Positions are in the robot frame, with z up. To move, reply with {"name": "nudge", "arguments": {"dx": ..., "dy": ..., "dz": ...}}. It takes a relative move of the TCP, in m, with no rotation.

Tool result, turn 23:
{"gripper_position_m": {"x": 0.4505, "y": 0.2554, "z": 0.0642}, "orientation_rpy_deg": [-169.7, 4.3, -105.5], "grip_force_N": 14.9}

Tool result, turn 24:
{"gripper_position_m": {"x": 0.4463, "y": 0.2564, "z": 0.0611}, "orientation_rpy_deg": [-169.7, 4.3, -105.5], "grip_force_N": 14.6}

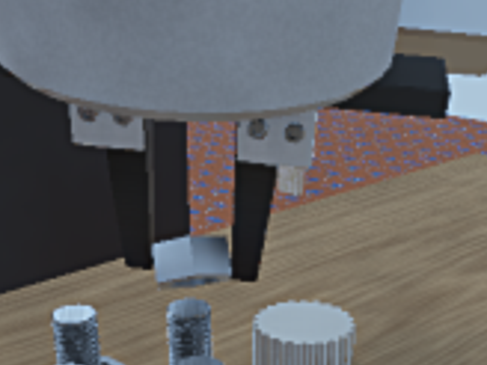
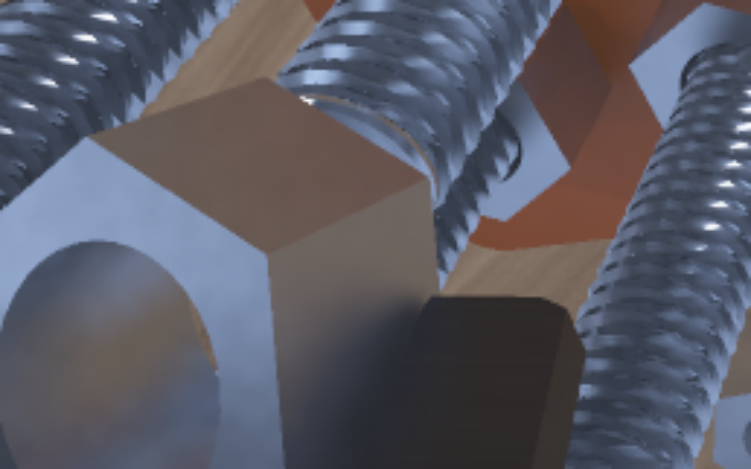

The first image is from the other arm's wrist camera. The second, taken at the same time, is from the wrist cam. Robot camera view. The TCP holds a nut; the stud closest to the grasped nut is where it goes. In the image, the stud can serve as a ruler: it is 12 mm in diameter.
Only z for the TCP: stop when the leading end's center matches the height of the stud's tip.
{"name": "nudge", "arguments": {"dx": 0.0000, "dy": 0.0000, "dz": -0.0071}}
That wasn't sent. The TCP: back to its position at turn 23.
{"name": "nudge", "arguments": {"dx": 0.0042, "dy": -0.0010, "dz": 0.0031}}
